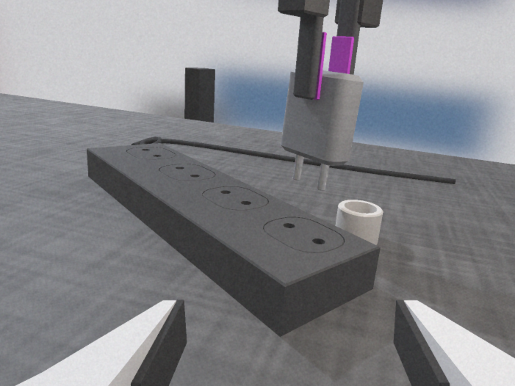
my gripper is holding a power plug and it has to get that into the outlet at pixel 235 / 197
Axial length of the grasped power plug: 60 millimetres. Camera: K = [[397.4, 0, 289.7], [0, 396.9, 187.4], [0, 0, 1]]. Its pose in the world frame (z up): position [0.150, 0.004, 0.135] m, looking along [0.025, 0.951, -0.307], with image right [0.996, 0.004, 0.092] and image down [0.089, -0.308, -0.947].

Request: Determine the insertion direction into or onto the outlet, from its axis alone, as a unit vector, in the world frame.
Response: [0.00, 0.00, -1.00]

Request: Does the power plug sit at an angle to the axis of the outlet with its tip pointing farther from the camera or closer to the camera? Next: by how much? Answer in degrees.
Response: closer, 2°

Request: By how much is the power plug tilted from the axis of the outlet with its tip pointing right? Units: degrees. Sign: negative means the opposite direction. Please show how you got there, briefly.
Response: Tip at (308, 184)
50 mm back along its center line: (323, 90)
If it were straight, that would be at (318, 90)
The difference has a component of 4.7 px right
At about 1.97 px/mm, that's 4.7 / 1.97 = 2.4 mm
Its rear end leans asin(2.4 / 50) = 3° that way, so its tip points left
=> -3

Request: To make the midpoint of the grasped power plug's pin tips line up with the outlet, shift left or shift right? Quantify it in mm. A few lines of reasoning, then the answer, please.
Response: Tip at (308, 184), outlet at (235, 197)
Gap along the axis ≈ 9.2 mm
Pushed straight in, it lands at (306, 200)
Its miss has a component of 71.1 px right
Scale that way ≈ 1.85 px/mm
Offset = 71.1 / 1.85 = 38.4 mm
=> left, 38.4 mm

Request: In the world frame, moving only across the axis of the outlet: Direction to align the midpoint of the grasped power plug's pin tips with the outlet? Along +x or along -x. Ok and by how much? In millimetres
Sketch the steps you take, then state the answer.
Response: Move right ≈ -38.6 mm, along [1.00, 0.02, 0.00]
Move farther from the camera ≈ -4.6 mm, along [-0.02, 1.00, 0.00]
x: -38.6 × 1.0 + -4.6 × -0.02 = -38.5 mm
=> -x, 38.5 mm

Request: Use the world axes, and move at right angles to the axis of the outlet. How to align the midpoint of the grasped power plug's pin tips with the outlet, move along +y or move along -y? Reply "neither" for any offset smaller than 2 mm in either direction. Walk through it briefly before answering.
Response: Move right ≈ -38.6 mm, along [1.00, 0.02, 0.00]
Move farther from the camera ≈ -4.6 mm, along [-0.02, 1.00, 0.00]
y: -38.6 × 0.02 + -4.6 × 1.0 = -5.4 mm
=> -y
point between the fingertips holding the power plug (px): (322, 98)
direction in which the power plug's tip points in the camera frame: [-0.14, 0.95, 0.28]
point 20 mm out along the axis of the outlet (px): (237, 161)
